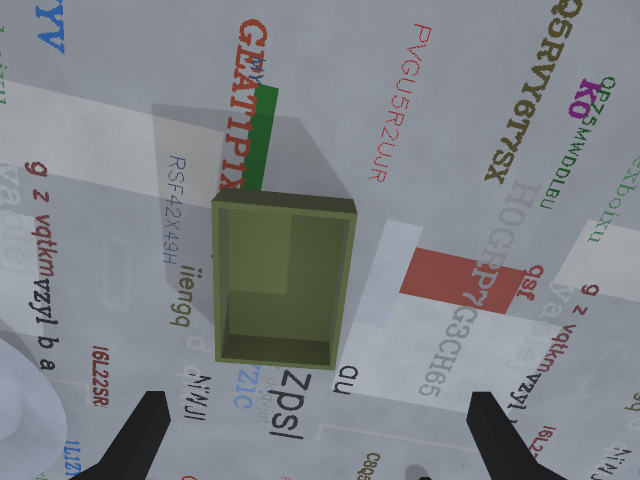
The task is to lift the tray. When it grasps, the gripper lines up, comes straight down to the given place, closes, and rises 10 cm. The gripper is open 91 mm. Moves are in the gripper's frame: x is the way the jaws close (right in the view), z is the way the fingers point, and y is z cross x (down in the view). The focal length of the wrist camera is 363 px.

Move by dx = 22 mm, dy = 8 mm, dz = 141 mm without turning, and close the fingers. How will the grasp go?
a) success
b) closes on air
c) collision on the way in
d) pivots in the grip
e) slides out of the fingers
a

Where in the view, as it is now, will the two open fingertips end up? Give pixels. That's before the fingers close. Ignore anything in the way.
(283, 242) and (420, 242)

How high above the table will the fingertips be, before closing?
11 mm

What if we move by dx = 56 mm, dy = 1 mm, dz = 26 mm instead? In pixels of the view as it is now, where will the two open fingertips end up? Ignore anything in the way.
(346, 351) and (592, 351)

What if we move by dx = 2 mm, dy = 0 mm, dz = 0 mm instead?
(173, 406) and (474, 406)

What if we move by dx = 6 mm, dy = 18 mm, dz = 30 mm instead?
(218, 377) and (446, 378)

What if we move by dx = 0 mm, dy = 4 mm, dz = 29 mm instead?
(199, 351) and (438, 351)

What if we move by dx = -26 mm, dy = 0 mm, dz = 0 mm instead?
(81, 406) and (383, 406)

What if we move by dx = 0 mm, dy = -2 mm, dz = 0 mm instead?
(166, 400) and (470, 401)

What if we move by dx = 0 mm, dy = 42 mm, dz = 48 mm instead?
(221, 387) and (415, 387)

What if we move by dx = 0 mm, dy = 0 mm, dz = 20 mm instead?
(189, 360) and (448, 360)
